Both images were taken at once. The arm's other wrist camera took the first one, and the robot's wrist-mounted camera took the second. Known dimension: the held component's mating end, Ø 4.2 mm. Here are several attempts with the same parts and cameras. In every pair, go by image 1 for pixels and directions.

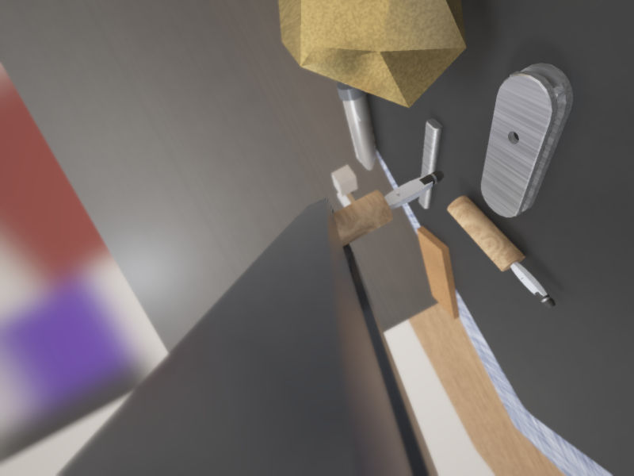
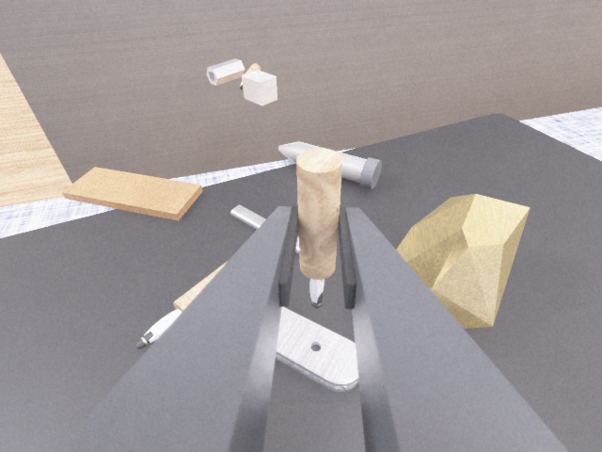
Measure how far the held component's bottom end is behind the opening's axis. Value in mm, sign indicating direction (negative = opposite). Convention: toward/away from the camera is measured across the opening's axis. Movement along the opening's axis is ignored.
1.7

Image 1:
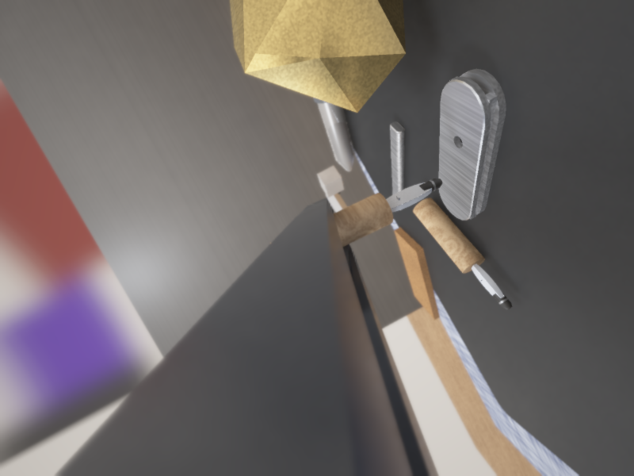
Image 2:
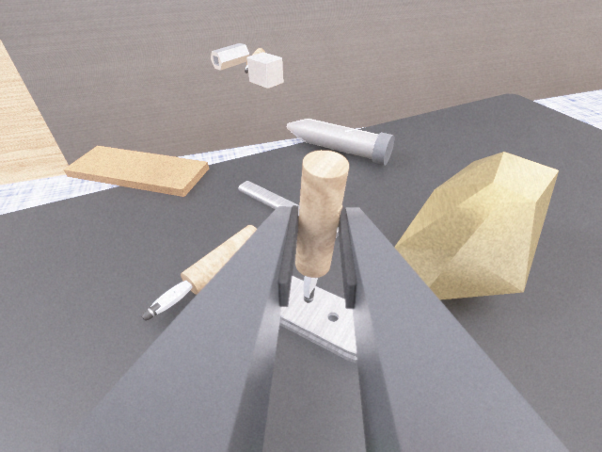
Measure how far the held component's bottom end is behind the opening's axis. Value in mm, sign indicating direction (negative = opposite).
4.1

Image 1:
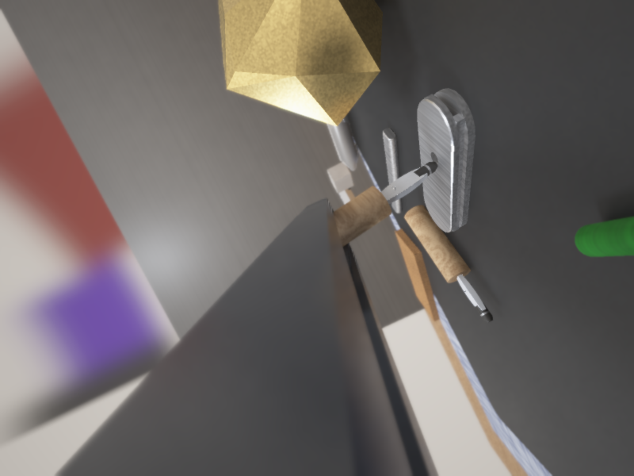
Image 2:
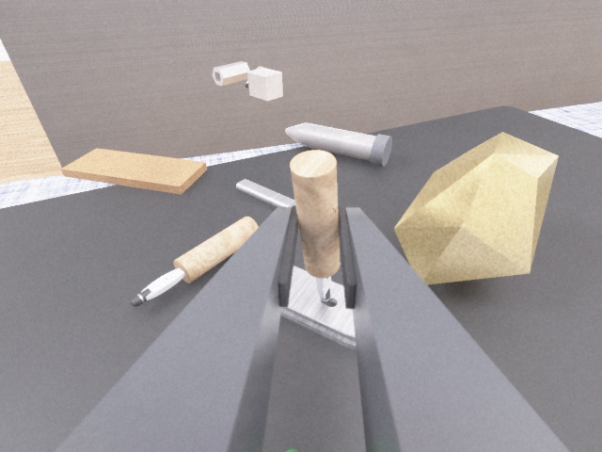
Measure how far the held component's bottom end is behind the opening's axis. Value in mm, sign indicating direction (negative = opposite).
0.8
